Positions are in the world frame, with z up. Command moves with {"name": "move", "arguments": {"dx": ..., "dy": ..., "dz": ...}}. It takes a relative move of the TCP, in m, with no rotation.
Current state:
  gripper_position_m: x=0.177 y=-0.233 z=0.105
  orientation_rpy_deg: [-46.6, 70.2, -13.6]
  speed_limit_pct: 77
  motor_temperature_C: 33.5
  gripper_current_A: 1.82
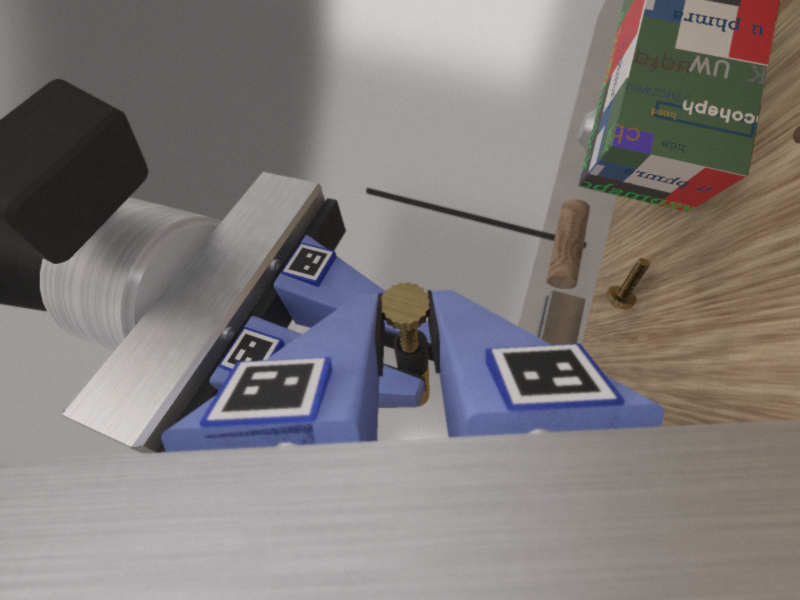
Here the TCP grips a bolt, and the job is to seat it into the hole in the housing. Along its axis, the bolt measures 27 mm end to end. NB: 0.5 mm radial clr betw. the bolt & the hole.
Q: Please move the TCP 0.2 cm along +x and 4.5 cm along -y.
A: {"name": "move", "arguments": {"dx": 0.002, "dy": -0.045, "dz": 0.000}}

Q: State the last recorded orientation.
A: [-46.6, 70.2, -13.6]
